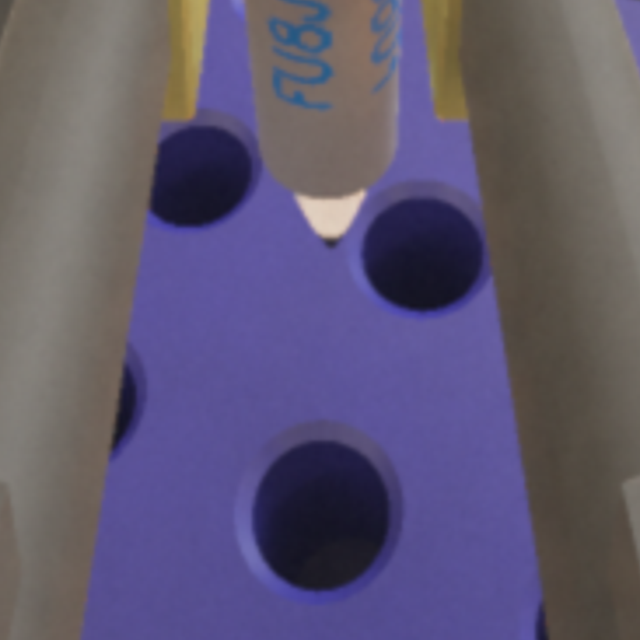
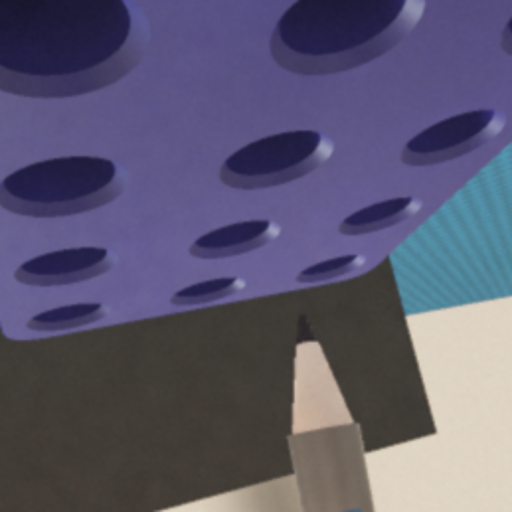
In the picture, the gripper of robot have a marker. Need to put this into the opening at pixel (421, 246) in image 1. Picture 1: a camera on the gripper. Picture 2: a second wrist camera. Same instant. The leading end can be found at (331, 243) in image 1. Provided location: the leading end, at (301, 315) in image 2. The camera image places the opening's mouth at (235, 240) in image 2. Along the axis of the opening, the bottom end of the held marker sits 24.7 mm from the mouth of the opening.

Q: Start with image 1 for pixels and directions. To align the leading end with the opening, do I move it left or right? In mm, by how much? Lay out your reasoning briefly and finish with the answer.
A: Leading end at (331, 243), opening at (421, 246)
Gap along the axis ≈ 24.7 mm
Pushed straight in, it lands at (349, 322)
Its miss has a component of 83.7 px left
Scale that way ≈ 6.48 px/mm
Offset = 83.7 / 6.48 = 12.9 mm
Answer: 12.9 mm right
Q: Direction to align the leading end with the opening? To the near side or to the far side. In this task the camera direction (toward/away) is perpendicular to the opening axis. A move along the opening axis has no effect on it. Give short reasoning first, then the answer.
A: Image 1: leading end at (331, 243), opening at (421, 246)
Image 2: leading end at (301, 315), opening at (235, 240)
Let g be the gap along the axis, d the offset away from image 1's camera, and s the offset to the right in image 1
s ≈ -12.9 mm
In image 1 it looks 1.7 mm out along the axis: 0.46 g + 0.89 d + 0.06 s = 1.7
In image 2 it looks 19.6 mm out along the axis: 0.95 g + 0.3 d + 0.07 s = 19.6
Solving: g = 24.7 mm, d = -10.0 mm
Answer: far side
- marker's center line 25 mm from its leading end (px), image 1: (327, 146)
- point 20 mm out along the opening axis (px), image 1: (412, 180)
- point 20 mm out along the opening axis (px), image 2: (257, 318)
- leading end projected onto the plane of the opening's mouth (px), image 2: (272, 211)
